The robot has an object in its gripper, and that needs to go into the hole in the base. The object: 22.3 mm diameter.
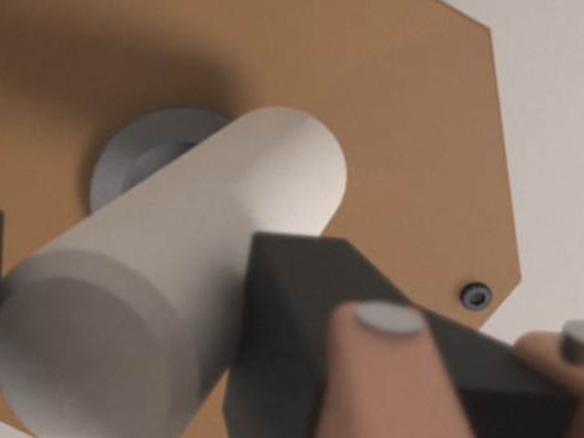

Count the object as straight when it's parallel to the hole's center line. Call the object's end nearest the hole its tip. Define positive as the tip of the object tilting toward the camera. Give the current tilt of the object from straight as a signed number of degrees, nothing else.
-7

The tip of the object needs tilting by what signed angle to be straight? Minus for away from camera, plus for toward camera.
+7°

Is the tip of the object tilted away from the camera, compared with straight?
Yes

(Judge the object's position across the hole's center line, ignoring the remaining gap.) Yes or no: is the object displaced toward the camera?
Yes

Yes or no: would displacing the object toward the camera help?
No

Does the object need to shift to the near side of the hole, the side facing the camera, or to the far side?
far

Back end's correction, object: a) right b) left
a

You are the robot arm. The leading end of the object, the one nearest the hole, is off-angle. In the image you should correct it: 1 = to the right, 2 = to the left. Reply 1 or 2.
2

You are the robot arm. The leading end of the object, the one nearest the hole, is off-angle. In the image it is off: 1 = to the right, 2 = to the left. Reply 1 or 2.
1

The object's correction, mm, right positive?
-17 mm

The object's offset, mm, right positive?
17 mm

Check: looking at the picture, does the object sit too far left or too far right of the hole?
Too far right
